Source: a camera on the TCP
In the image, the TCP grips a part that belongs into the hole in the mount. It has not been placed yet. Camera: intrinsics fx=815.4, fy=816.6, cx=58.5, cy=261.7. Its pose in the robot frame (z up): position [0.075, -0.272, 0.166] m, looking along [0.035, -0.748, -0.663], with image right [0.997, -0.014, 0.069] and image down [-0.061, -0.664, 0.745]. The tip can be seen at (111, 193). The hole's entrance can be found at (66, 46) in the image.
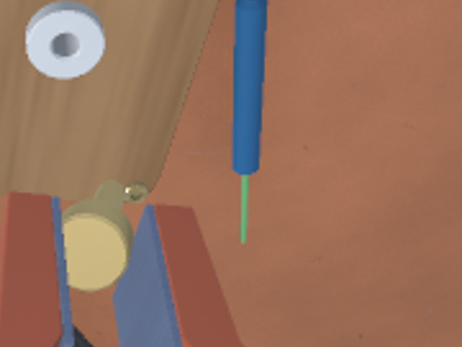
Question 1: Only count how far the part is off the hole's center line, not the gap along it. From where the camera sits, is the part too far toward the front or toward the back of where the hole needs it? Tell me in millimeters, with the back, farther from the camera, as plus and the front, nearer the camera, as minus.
+2.1 mm
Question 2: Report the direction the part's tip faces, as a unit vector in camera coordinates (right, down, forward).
[0.18, -0.37, 0.91]
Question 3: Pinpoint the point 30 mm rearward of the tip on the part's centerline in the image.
(87, 253)
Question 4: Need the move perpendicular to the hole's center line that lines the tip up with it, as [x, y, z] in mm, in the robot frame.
[-4.9, 1.5, 0.0]
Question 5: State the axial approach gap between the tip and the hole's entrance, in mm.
45.7 mm
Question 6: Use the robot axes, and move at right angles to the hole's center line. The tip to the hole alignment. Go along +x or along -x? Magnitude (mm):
-x, 4.9 mm
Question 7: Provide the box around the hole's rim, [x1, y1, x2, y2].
[52, 34, 79, 58]
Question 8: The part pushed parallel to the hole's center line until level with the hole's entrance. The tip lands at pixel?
(88, 51)
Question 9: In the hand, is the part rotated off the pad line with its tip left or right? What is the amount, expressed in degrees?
Right, 18.2°
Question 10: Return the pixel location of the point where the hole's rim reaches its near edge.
(64, 34)
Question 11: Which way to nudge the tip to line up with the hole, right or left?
Left
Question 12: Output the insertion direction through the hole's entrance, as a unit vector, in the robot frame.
[0.00, 0.00, -1.00]
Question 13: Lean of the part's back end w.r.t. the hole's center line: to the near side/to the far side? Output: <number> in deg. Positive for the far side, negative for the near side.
-27.8
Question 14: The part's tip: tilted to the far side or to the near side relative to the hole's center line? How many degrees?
Far side, 27.8°
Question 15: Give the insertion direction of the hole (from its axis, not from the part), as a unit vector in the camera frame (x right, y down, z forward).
[-0.07, -0.75, 0.66]
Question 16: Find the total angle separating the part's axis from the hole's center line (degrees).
29.5°
